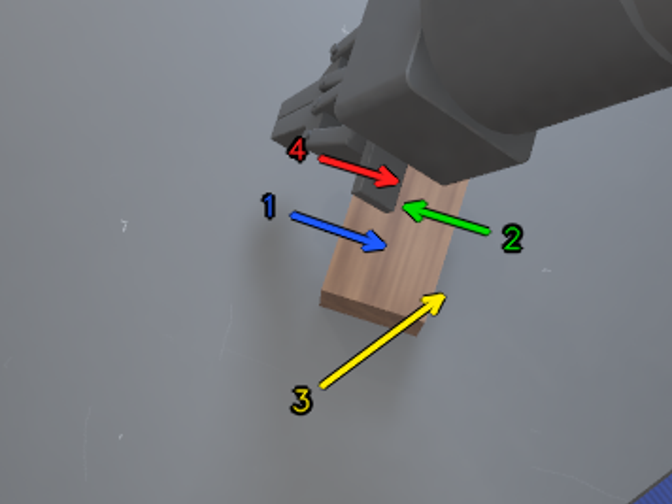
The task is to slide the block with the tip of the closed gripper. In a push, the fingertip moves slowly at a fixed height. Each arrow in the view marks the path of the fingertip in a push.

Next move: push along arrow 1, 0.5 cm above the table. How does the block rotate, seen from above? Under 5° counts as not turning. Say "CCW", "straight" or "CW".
straight

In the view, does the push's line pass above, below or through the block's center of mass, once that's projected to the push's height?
Through it

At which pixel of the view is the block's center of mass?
(393, 241)
